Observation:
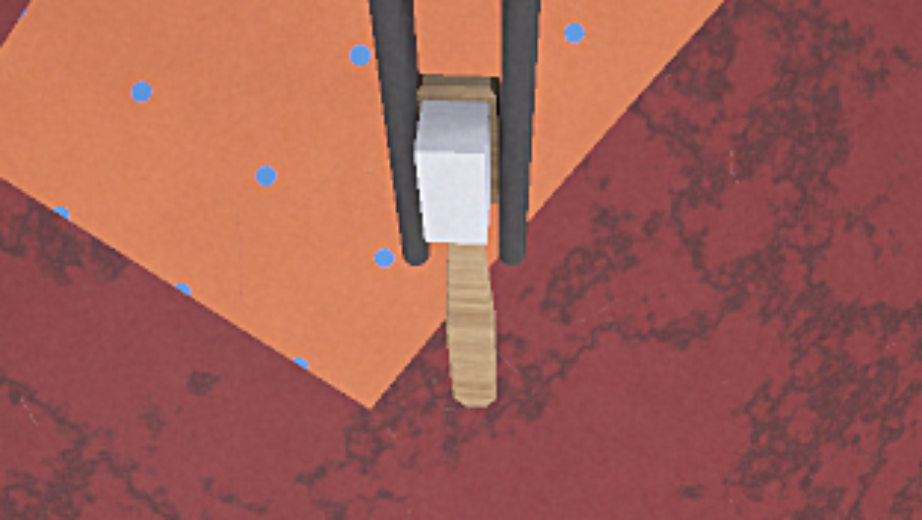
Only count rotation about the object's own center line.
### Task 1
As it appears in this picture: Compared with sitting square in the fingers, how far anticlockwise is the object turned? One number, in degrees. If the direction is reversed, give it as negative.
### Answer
-4

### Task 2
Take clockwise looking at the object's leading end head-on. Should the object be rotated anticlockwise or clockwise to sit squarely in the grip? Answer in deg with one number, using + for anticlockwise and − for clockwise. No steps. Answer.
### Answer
-4
